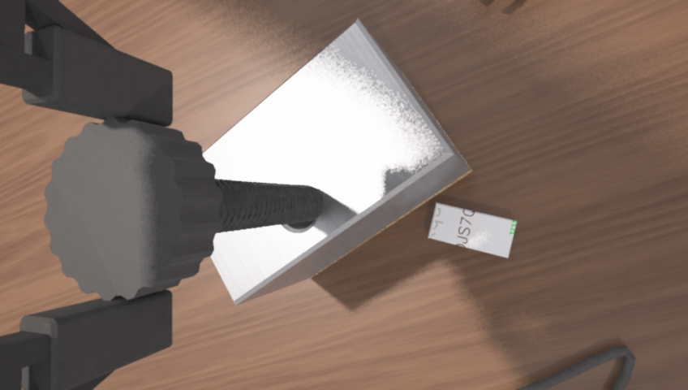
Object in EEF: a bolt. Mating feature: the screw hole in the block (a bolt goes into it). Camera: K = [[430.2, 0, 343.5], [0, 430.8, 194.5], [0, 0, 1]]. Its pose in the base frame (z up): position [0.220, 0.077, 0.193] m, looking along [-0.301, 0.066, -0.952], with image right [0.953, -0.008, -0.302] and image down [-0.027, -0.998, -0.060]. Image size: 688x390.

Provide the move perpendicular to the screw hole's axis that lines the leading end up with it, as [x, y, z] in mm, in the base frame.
[-4.4, -1.8, -0.3]
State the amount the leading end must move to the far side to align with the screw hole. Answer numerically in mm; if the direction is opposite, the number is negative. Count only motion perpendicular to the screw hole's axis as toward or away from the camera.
4.4
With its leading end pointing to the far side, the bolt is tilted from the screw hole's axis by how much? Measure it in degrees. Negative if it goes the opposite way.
1
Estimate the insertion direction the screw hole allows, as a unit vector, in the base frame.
[0.06, 0.04, -1.00]
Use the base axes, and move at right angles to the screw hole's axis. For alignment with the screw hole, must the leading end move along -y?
yes
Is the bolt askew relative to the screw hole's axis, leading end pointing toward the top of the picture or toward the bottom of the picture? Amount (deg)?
1° up
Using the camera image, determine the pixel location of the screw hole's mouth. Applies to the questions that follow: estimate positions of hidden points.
(297, 209)
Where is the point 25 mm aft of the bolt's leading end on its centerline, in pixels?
(268, 204)
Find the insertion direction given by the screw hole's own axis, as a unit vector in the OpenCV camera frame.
[0.36, 0.02, 0.93]
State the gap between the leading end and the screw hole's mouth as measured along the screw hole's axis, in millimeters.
1.1
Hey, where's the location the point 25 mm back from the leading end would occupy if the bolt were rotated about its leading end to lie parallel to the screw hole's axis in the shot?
(266, 203)
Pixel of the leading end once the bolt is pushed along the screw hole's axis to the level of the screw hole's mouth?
(309, 203)
